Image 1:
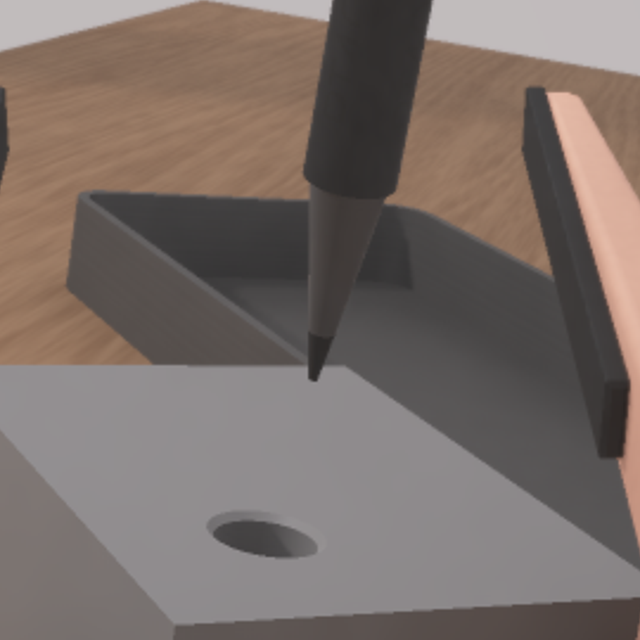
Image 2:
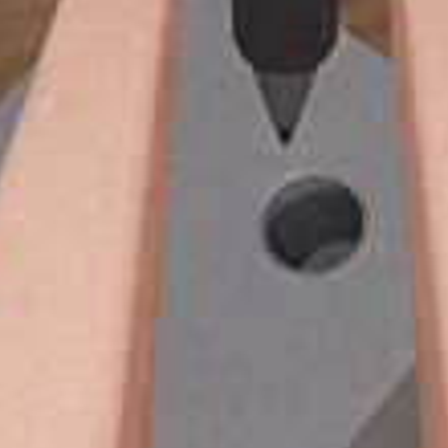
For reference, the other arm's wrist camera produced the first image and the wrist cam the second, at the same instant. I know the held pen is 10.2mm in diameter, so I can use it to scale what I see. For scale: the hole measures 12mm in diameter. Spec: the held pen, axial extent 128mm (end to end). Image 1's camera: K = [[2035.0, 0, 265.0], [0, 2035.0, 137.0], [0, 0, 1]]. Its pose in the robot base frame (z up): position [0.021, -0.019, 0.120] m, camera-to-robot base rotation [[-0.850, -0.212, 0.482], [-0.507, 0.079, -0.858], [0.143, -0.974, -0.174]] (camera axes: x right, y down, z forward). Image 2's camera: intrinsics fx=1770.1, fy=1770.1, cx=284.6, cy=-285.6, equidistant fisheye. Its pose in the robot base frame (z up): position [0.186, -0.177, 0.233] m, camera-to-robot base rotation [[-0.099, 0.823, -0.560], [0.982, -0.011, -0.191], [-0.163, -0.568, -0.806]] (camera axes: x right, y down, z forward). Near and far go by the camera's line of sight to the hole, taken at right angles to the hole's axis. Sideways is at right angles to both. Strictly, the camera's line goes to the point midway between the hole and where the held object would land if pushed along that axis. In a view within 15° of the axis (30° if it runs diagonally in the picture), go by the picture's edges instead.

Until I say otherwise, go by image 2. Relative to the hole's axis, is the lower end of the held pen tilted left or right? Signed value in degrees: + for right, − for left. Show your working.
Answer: Lower end at [285, 141]
20 mm back along its center line: [285, 51]
If it were straight, that would be at [251, 68]
The difference has a component of 37.6 px right
At about 10.17 px/mm, that's 37.6 / 10.17 = 3.7 mm
Its top leans asin(3.7 / 20) = 11° that way, so its lower end points left
Final answer: -11

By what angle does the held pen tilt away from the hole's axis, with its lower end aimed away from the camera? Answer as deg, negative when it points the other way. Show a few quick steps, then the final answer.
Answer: Lower end at [285, 141]
20 mm back along its center line: [285, 51]
If it were straight, that would be at [251, 68]
The difference has a component of 3.4 px away from the camera
At about 9.12 px/mm, that's 3.4 / 9.12 = 0.4 mm
Its top leans asin(0.4 / 20) = 1° that way, so its lower end points toward the camera
Final answer: -1

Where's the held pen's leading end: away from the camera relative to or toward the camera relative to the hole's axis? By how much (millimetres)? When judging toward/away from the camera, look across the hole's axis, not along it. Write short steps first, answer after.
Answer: Image 2: lower end at [285, 141], hole at [311, 220]
Image 1: lower end at [313, 379], hole at [266, 533]
Let g be the gap along the axis, d the offset away from image 2's camera, and s the offset to the right in image 2
s ≈ 1.1 mm
In image 2 it looks 9.0 mm out along the axis: 0.35 g + 0.94 d - 0.01 s = 9.0
In image 1 it looks 17.4 mm out along the axis: 0.93 g + 0.01 d - 0.36 s = 17.4
Solving: g = 19.1 mm, d = 2.5 mm
Final answer: Away, 2.5 mm
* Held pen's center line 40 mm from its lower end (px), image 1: [375, 40]
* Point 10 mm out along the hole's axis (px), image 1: [279, 449]
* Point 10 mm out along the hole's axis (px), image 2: [298, 192]
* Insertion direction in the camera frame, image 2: [0.16, 0.57, 0.81]
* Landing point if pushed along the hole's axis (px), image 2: [311, 198]
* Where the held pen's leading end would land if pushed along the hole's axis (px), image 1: [288, 540]
